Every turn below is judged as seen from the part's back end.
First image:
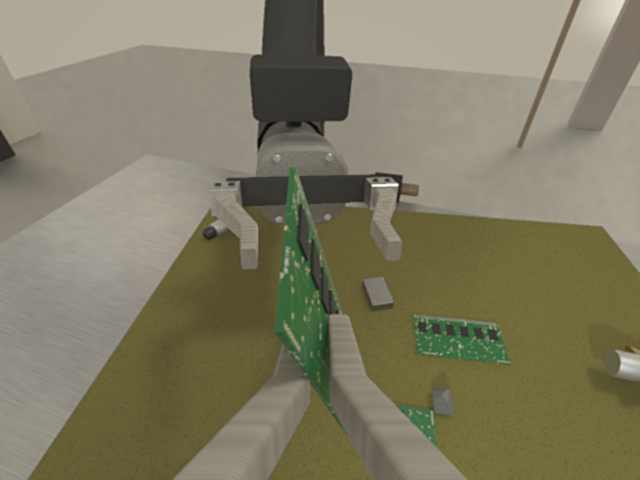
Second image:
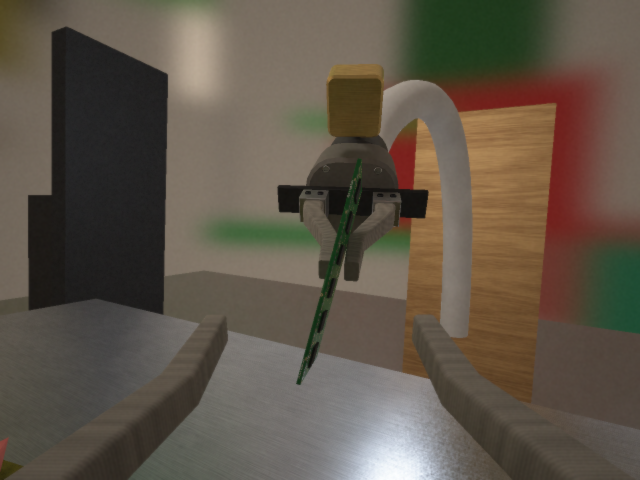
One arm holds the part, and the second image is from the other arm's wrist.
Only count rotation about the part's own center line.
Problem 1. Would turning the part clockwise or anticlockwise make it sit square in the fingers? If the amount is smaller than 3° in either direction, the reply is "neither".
Clockwise
